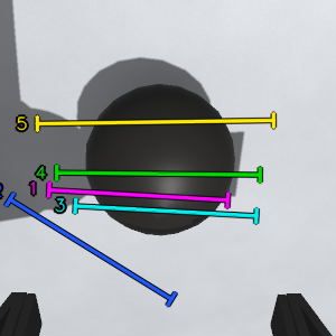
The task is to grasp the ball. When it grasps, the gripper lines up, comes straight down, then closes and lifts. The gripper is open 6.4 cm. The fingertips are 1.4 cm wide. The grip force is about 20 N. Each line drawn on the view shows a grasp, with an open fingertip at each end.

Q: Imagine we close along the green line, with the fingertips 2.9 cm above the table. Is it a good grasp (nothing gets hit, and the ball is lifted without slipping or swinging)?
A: Yes.
